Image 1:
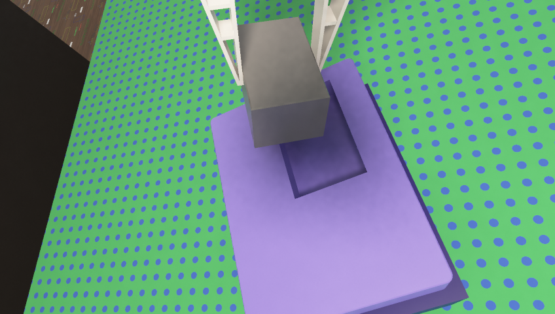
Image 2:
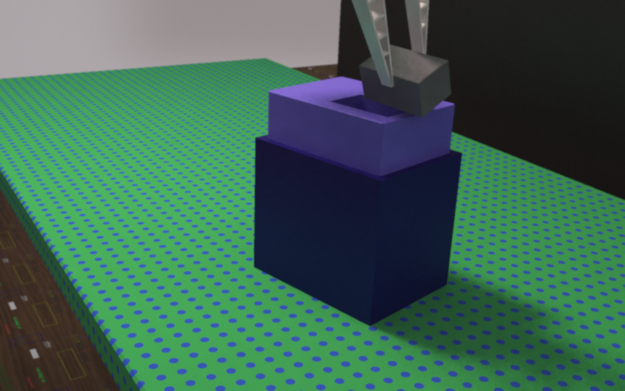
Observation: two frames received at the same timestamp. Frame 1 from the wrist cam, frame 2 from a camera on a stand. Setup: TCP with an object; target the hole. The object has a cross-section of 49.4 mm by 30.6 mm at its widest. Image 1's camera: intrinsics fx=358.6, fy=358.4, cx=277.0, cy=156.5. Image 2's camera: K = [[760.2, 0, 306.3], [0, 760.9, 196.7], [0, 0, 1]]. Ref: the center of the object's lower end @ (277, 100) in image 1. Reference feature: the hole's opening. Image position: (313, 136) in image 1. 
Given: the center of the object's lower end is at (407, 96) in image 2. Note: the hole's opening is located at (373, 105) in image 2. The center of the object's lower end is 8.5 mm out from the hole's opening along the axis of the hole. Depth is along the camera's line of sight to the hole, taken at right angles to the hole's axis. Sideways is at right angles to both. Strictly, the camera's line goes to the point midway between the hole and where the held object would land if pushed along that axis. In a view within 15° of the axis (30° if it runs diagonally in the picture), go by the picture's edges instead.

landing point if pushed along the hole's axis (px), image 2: (406, 109)
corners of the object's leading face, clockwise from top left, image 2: (365, 98), (393, 77), (450, 94), (422, 117)
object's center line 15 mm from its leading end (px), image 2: (404, 77)
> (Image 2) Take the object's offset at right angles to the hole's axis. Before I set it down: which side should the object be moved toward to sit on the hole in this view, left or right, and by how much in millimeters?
Left, 21.9 millimeters
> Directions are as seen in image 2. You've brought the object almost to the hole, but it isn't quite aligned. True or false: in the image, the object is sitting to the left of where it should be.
False
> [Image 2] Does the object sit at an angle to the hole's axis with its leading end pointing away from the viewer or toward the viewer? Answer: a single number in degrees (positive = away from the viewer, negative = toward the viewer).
19.2
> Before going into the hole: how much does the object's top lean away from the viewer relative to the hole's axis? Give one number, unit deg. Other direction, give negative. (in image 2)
-19.2
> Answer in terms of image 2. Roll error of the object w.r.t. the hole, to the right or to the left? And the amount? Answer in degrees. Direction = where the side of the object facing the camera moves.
0.9° left
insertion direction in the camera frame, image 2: [-0.04, 0.93, 0.36]
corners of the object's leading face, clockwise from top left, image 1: (238, 69), (295, 61), (321, 136), (255, 147)
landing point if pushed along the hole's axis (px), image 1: (283, 109)
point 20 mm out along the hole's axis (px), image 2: (375, 76)
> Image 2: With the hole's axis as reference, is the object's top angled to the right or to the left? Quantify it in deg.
10.5° left
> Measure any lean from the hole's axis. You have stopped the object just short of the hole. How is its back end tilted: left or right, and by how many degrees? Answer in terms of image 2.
Left, 10.5°
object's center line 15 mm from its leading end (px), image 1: (277, 77)
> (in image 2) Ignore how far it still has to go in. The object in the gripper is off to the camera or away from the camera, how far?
To the camera, 4.9 mm.
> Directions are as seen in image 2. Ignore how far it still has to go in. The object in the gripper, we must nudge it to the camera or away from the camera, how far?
Away from the camera, 4.9 mm.
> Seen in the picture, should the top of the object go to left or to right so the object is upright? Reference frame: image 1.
left
